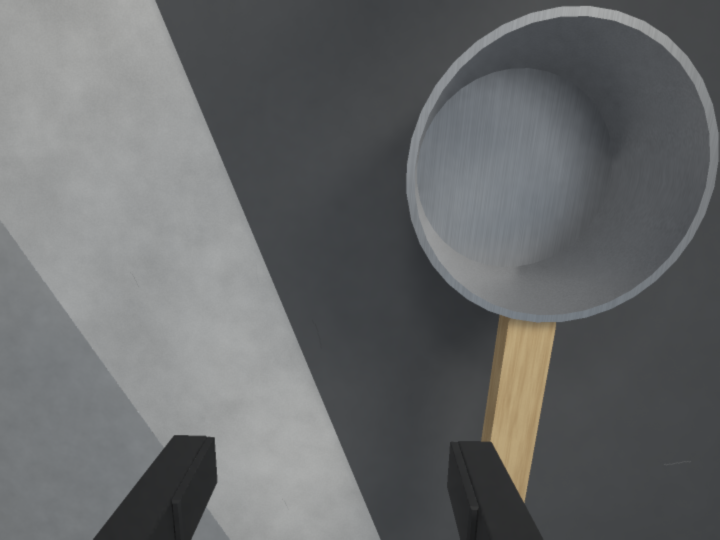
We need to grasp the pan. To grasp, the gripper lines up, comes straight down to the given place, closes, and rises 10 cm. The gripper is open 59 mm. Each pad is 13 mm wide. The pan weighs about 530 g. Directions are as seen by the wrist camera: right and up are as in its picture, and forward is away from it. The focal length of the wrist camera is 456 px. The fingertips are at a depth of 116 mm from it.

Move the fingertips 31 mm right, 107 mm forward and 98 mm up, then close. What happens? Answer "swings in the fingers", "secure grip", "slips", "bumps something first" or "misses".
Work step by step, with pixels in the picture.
Open fingertips: [348, 169] and [468, 171]
Their height above the table: 33 mm
Way in: clear.
The fingers overlap it by 32 mm from their tips.
Width at the pads: 6 mm
Once gripped, the pads press on it about 5° from head-on.
Weight: about 530 g
Center of mass: [525, 190], 61 mm horizontally from the middle of where it's gripped
The pads can hold that.
Answer: secure grip
